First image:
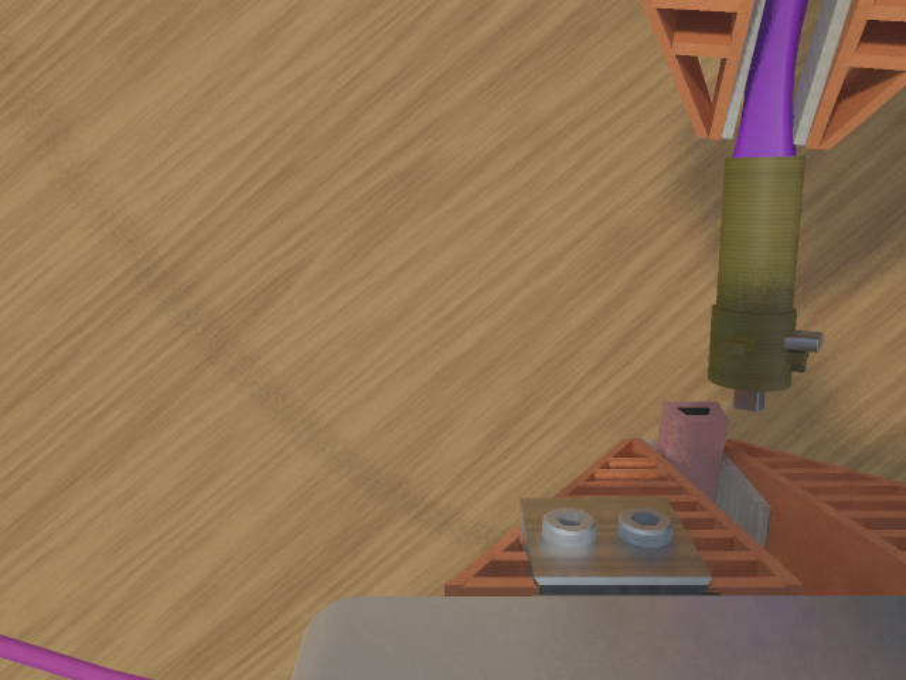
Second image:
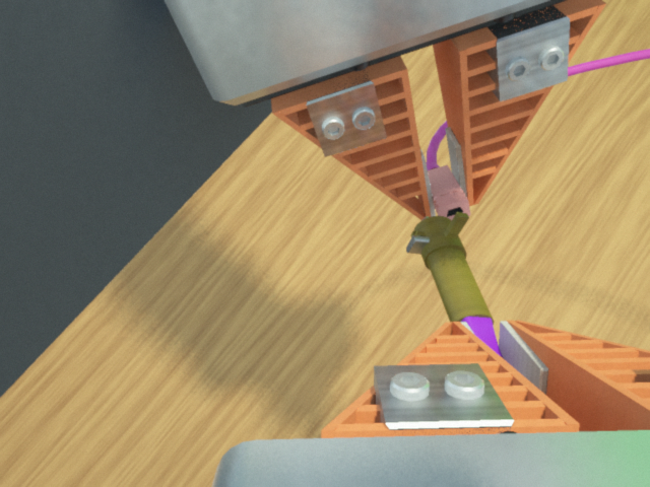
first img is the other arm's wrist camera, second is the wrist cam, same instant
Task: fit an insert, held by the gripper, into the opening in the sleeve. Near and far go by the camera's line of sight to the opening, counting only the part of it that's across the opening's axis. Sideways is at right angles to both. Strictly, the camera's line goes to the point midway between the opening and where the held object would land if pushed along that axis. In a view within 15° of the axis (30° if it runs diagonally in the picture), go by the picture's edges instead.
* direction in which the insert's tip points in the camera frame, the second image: [-0.15, -0.71, 0.69]
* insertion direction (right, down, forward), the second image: [-0.07, -0.57, 0.82]
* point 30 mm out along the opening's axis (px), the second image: [486, 271]
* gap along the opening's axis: 0.07 cm
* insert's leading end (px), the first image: [746, 408]
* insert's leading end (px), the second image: [429, 219]
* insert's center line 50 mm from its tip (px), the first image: [769, 86]
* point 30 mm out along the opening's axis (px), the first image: [722, 234]
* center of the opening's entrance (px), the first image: [695, 411]
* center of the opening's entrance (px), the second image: [454, 211]
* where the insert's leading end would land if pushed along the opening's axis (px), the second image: [428, 218]
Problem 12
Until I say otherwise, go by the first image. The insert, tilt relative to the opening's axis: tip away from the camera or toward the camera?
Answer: toward
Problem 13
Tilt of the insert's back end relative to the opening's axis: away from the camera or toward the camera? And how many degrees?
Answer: away, 11°
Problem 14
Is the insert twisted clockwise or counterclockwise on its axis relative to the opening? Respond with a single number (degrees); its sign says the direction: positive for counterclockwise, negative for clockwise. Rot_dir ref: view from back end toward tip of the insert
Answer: -33
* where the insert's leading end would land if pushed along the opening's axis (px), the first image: [745, 412]
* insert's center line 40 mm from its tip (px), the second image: [473, 325]
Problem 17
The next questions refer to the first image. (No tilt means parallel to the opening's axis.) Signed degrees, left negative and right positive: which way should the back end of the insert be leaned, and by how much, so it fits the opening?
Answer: +5°
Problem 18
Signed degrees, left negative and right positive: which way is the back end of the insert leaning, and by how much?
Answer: -5°
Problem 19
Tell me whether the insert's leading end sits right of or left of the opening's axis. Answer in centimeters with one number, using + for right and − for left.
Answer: +0.77
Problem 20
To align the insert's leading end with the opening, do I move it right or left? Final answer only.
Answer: left
